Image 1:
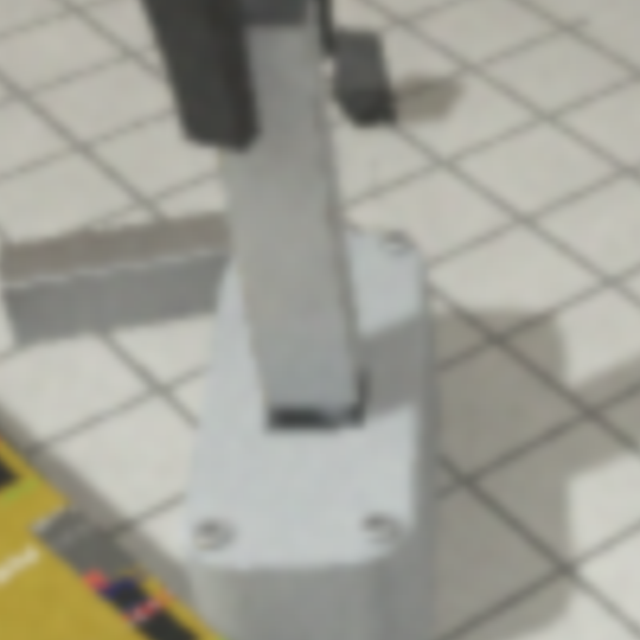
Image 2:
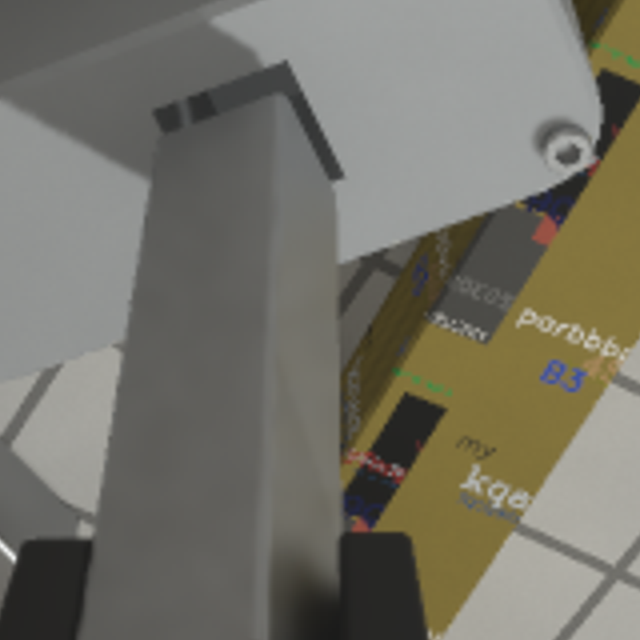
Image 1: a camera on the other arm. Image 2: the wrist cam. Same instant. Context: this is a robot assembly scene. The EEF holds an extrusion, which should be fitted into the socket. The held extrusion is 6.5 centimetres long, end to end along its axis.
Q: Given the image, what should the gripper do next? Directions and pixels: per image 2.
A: It's lined up and straight, so push it straight in.

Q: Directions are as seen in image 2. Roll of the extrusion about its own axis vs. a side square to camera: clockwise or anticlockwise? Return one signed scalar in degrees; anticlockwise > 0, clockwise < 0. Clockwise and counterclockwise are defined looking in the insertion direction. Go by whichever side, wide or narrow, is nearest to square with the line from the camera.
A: 27

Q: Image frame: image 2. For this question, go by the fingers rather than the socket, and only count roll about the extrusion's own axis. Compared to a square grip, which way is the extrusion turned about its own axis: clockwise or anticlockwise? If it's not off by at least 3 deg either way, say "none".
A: anticlockwise
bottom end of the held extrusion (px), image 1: [313, 376]
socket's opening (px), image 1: [317, 399]
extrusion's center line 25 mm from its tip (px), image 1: [292, 246]
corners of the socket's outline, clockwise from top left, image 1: [272, 369], [369, 366], [364, 429], [263, 433]
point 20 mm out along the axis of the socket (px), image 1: [301, 299]
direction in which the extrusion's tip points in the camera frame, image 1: [0.01, 0.72, 0.69]
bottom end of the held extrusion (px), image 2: [247, 170]
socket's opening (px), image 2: [249, 144]
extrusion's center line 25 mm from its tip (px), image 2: [235, 337]
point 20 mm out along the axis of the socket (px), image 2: [241, 266]
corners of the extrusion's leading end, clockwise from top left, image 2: [152, 138], [284, 90], [340, 202], [211, 248]
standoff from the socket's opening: 4.7 mm
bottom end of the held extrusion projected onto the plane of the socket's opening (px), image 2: [248, 144]
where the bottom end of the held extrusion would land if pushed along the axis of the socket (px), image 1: [317, 399]

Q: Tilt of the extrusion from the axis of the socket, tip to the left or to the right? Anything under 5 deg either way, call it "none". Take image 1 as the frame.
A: none

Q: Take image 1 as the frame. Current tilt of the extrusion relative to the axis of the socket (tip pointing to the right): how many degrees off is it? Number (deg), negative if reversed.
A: 0
